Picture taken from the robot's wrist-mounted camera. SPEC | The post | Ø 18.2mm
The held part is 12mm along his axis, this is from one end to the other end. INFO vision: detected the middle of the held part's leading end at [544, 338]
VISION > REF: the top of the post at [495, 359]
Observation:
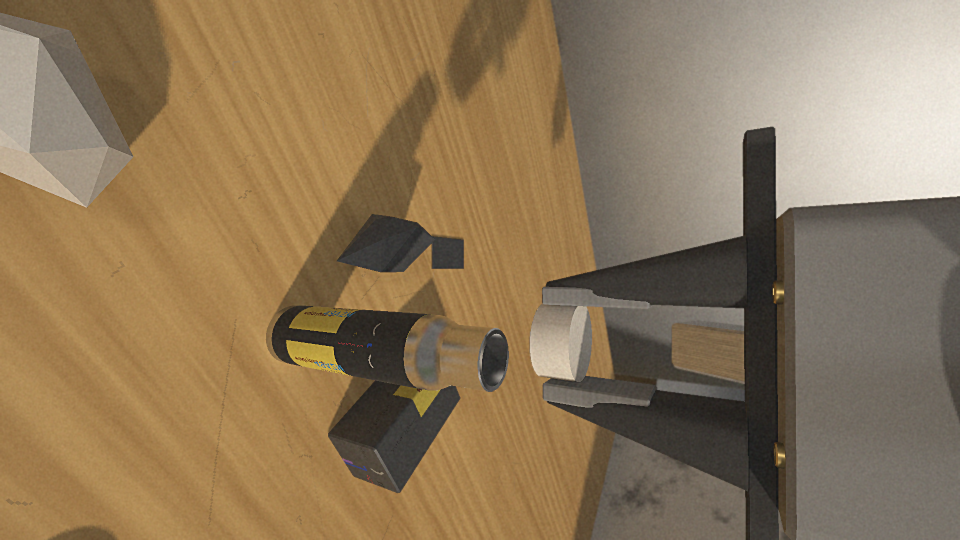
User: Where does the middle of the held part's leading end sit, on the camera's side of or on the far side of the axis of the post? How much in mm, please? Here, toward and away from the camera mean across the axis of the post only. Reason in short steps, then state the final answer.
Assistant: Leading end at [544, 338], post at [495, 359]
Gap along the axis ≈ 8.0 mm
Pushed straight on, it lands at [520, 336]
Its miss has a component of 23.6 px away from the camera
Scale that way ≈ 1.46 px/mm
Offset = 23.6 / 1.46 = 16.2 mm
Answer: far side, 16.2 mm
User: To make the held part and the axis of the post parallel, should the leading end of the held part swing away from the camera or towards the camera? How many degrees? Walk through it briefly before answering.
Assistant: Leading end at [544, 338]
10 mm back along its center line: [575, 341]
If it were straight, that would be at [575, 341]
The difference has a component of 0.0 px towards the camera
At about 1.04 px/mm, that's 0.0 / 1.04 = 0.0 mm
Its rear end leans asin(0.0 / 10) = 0° that way
Answer: 0°
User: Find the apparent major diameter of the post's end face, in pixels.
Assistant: 64 px
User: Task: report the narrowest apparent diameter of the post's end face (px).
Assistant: 30 px
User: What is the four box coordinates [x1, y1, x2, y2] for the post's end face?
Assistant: [478, 328, 509, 392]
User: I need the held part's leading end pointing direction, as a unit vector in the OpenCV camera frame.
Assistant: [-0.86, 0.01, 0.52]
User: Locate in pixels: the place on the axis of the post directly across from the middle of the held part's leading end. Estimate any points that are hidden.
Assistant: [520, 363]
